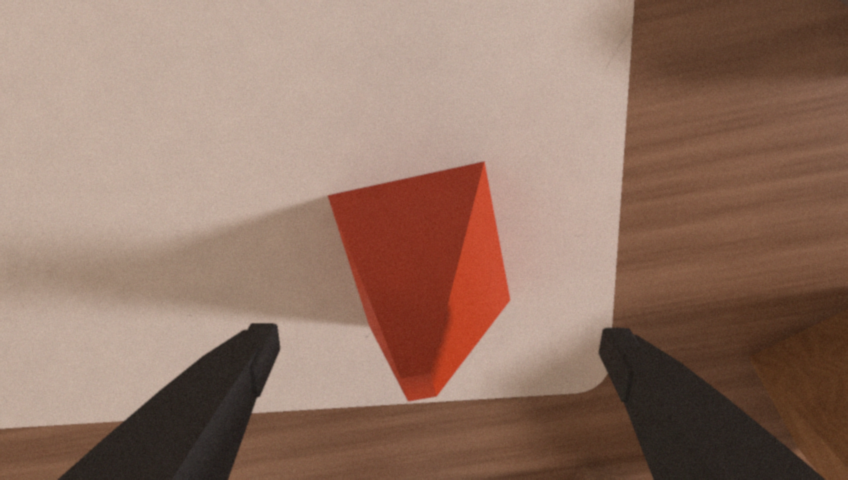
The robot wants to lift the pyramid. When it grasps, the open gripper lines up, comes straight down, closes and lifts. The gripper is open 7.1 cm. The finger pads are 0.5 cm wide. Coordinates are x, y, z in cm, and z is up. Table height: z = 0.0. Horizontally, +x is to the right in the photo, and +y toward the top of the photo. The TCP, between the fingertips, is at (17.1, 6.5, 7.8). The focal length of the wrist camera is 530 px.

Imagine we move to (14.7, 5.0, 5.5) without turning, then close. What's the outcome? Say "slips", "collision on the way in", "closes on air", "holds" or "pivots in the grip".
holds

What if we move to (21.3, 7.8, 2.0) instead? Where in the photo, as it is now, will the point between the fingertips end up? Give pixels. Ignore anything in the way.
(571, 195)

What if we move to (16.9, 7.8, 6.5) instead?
(429, 261)

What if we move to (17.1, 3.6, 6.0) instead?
(437, 387)

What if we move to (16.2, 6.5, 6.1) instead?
(400, 299)

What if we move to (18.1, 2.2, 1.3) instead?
(460, 333)

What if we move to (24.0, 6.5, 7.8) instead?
(749, 340)
